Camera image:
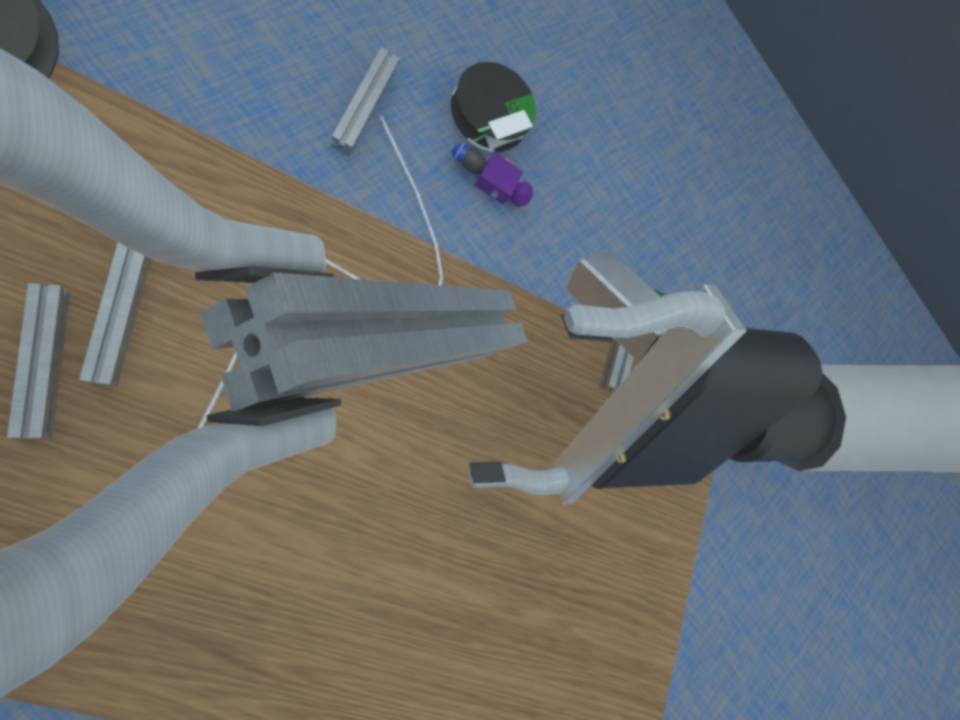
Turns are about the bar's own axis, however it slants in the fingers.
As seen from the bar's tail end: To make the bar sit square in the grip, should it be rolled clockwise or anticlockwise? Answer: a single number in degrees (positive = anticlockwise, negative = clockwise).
-18
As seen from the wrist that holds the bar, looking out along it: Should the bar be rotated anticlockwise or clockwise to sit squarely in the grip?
clockwise
